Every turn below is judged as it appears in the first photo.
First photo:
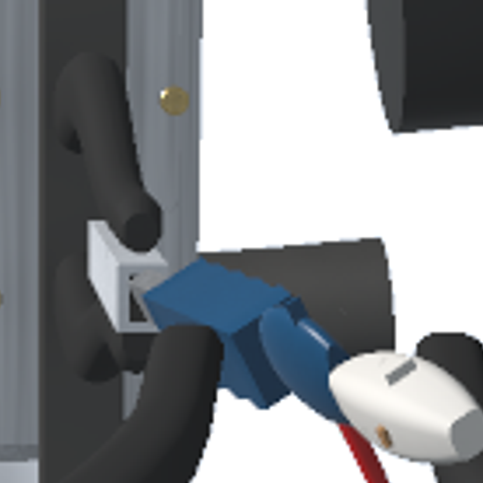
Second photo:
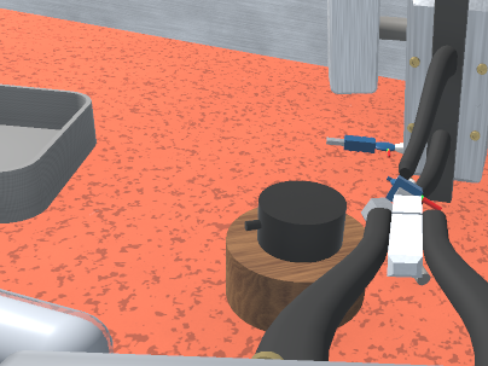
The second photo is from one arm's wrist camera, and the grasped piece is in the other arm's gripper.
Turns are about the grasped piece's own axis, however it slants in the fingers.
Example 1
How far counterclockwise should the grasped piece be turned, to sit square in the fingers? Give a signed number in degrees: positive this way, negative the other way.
-29
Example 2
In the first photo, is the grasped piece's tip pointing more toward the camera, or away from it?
away
